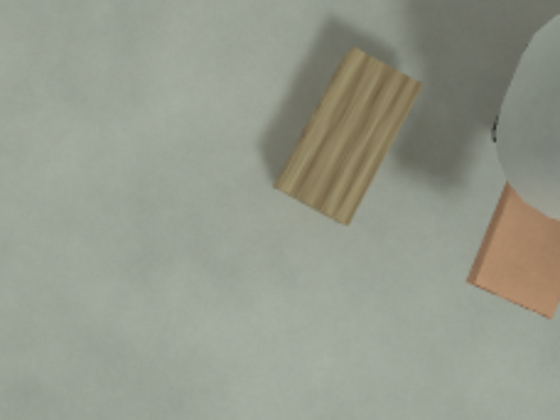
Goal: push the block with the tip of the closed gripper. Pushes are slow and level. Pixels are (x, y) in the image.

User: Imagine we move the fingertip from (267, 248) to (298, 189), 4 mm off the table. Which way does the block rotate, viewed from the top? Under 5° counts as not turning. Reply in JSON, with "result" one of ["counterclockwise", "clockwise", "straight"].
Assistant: {"result": "straight"}
